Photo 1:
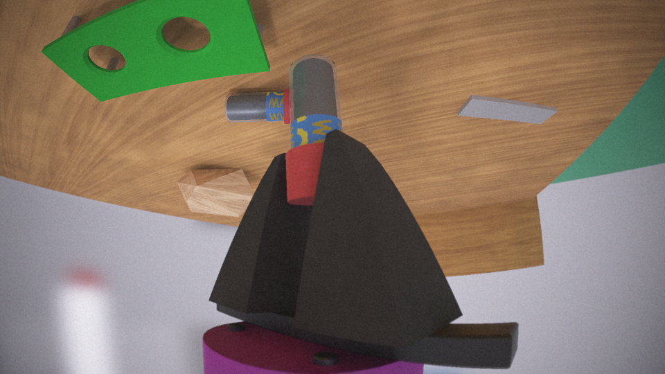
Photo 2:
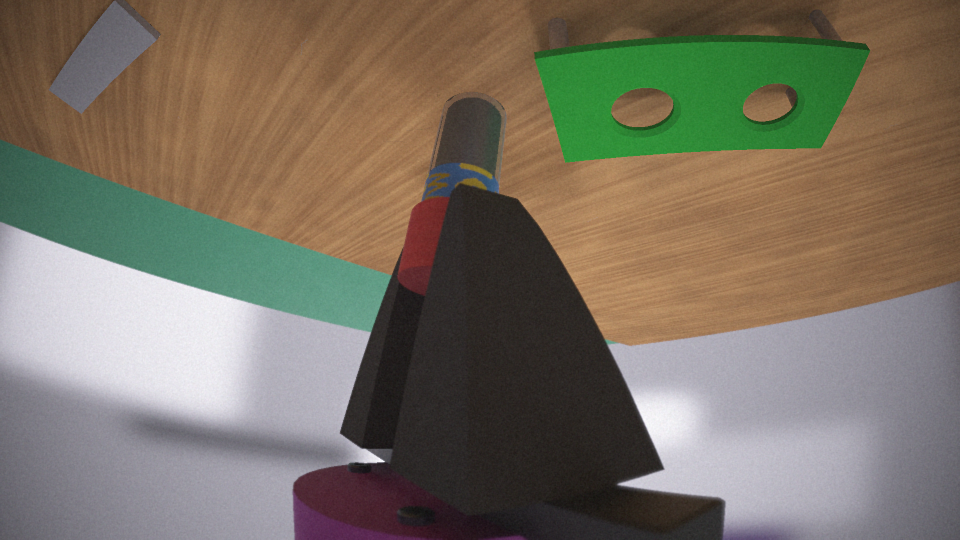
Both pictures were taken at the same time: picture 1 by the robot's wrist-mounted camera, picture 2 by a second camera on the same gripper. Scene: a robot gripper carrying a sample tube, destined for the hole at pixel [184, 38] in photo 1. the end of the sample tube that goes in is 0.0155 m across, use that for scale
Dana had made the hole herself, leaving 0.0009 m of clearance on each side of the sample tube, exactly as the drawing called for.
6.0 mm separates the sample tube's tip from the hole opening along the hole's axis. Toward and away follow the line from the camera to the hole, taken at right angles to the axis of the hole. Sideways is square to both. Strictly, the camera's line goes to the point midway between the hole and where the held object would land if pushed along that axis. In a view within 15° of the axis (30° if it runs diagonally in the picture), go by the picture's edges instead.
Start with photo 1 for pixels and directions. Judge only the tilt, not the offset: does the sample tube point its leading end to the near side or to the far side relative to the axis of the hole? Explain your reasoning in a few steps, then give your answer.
If it were straight, the sample tube would be seen about 51° from end-on
It's seen about 54° from end-on
Its tail end leans 54 - 51 = 3° to the far side, so its leading end points to the near side
Answer: Near side
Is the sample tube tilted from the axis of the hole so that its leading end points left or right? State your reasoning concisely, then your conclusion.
Leading end at (312, 67)
30 mm back along its center line: (317, 151)
If it were straight, that would be at (312, 149)
The difference has a component of 6.5 px right
At about 3.33 px/mm, that's 6.5 / 3.33 = 2.0 mm
Its tail end leans asin(2.0 / 30) = 4° that way, so its leading end points left
Answer: Left
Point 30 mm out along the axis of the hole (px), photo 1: (161, 117)
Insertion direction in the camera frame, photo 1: [-0.03, -0.97, 0.25]
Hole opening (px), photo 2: (643, 114)
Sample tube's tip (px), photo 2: (474, 112)
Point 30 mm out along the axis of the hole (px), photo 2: (662, 214)
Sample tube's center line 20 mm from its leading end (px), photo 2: (463, 178)
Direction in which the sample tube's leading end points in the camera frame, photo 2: [0.12, -0.92, 0.37]
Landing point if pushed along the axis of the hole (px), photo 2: (476, 95)
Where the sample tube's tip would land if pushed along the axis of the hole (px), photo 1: (312, 53)
